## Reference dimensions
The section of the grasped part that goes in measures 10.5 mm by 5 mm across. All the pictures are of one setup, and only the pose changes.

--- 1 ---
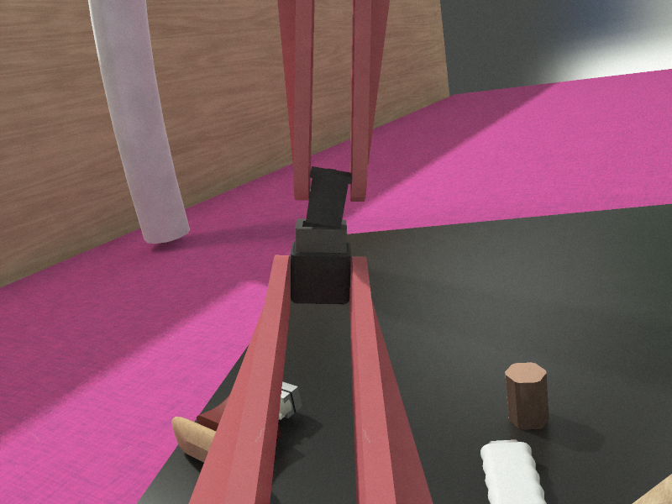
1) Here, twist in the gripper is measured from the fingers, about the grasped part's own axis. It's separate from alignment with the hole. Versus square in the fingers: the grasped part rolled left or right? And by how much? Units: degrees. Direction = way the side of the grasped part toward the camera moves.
Left, 2°
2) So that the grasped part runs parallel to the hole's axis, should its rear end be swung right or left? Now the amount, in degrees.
Left, 8°
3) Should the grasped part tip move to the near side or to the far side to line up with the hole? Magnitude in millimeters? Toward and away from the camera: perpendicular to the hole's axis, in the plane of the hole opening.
Far side, 2 mm
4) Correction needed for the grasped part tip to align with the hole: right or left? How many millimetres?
Left, 1 mm
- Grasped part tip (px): [323, 223]
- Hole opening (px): [321, 224]
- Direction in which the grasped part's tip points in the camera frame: [-0.16, 0.91, 0.37]

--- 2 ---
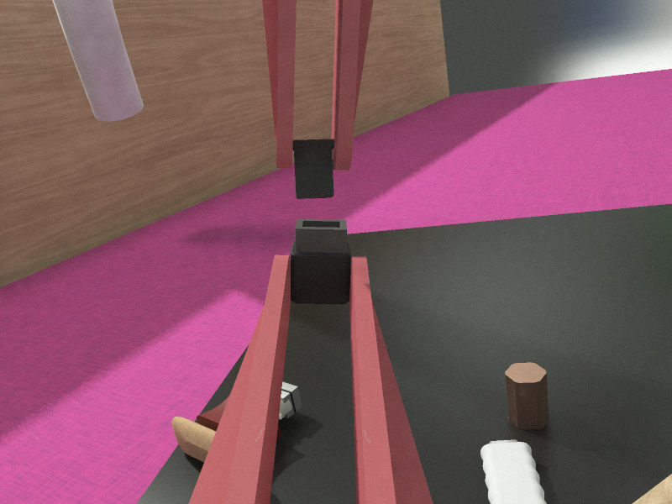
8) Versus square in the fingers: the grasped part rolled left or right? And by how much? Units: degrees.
Left, 1°
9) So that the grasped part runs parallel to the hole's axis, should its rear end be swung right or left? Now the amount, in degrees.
Right, 3°
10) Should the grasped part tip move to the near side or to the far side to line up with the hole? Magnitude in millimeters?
Far side, 9 mm
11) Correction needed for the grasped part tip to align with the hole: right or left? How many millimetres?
Right, 2 mm
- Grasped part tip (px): [314, 197]
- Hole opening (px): [321, 224]
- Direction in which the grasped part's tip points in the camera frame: [0.04, 1.00, 0.01]

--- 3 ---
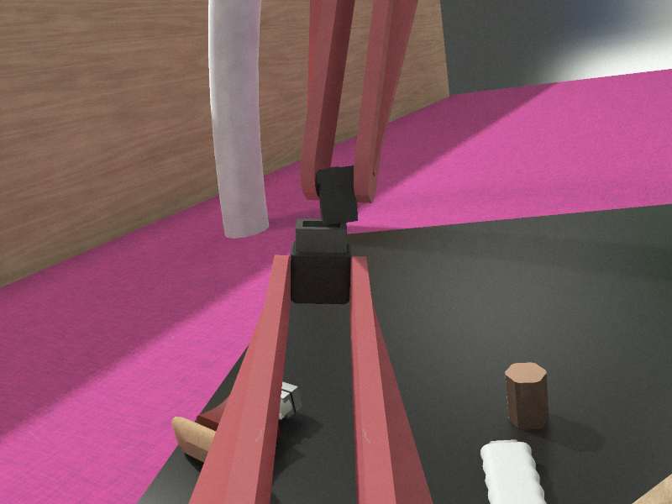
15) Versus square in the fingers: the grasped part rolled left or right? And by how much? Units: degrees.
Right, 22°
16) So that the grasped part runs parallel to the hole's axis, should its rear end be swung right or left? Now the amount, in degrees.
Right, 5°
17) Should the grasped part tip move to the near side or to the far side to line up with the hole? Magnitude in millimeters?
Near side, 1 mm
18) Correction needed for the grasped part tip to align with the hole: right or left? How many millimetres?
Left, 5 mm
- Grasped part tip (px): [339, 220]
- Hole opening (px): [321, 224]
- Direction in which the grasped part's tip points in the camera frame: [0.06, 0.87, 0.49]

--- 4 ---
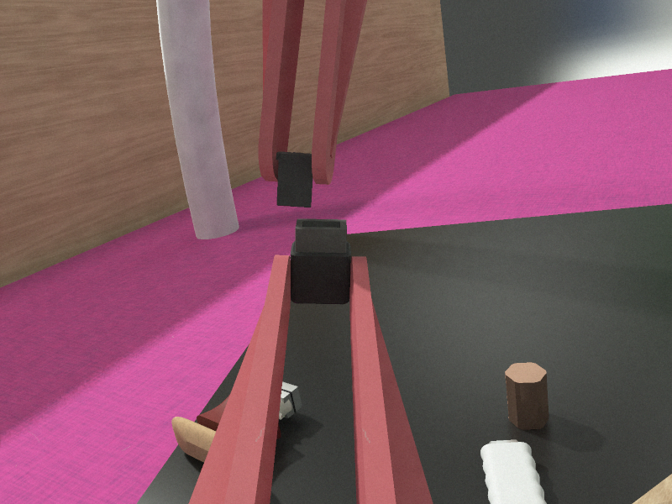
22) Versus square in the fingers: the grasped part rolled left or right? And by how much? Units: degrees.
Right, 10°
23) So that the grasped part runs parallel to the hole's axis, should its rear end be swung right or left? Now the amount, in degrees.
Left, 3°
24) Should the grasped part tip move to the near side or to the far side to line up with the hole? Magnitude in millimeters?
Near side, 6 mm
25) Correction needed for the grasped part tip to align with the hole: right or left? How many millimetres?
Right, 8 mm
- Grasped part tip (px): [294, 205]
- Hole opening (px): [321, 224]
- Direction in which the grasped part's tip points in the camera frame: [-0.07, 0.96, 0.27]

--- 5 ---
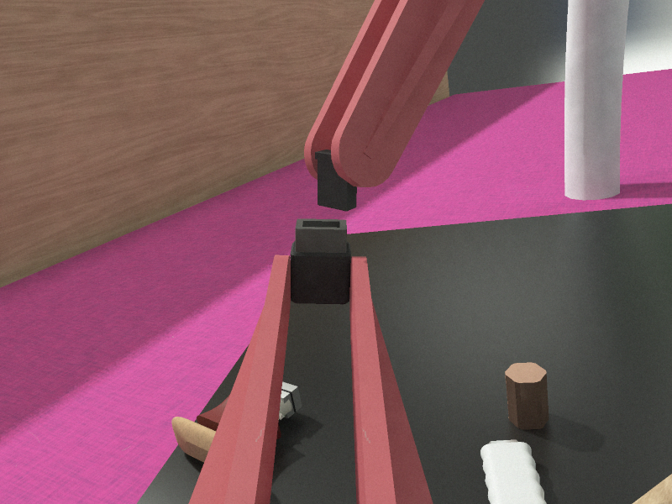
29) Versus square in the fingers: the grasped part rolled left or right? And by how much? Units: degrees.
Right, 23°
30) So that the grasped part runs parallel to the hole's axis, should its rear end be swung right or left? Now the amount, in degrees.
Right, 1°
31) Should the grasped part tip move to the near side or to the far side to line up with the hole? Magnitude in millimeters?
Far side, 2 mm
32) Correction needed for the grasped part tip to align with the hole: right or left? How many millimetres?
Left, 5 mm
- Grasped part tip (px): [336, 206]
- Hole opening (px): [321, 224]
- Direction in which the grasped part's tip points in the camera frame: [-0.01, 0.93, 0.36]

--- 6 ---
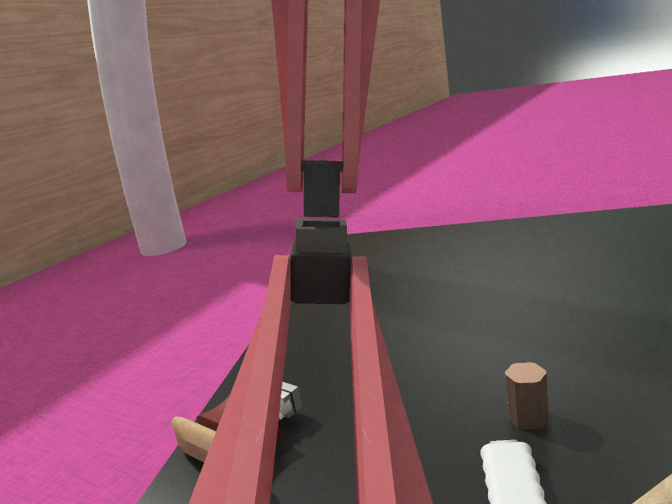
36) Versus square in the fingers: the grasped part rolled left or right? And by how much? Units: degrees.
0°
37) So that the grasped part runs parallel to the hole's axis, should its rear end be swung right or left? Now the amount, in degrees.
0°
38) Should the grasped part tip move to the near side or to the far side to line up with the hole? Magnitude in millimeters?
0 mm
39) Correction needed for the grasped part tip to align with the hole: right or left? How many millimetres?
0 mm
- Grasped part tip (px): [321, 214]
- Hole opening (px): [321, 224]
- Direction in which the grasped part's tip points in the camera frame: [-0.02, 0.93, 0.36]
